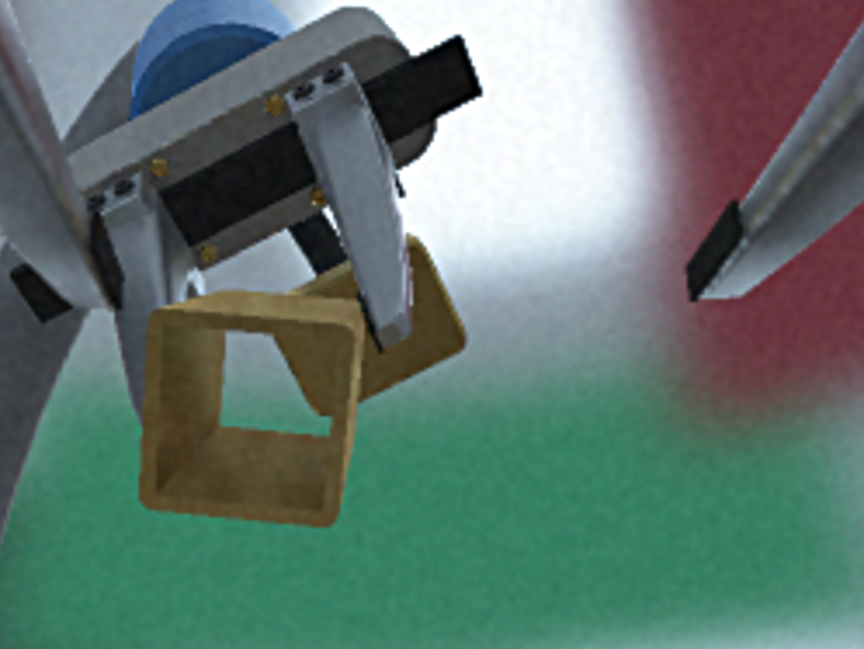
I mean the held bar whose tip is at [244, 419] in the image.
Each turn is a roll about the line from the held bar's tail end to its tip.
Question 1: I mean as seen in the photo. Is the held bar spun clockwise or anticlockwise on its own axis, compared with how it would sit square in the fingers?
Clockwise

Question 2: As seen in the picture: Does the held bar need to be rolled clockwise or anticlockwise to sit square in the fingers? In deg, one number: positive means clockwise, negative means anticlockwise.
-31

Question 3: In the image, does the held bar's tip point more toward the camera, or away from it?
Toward
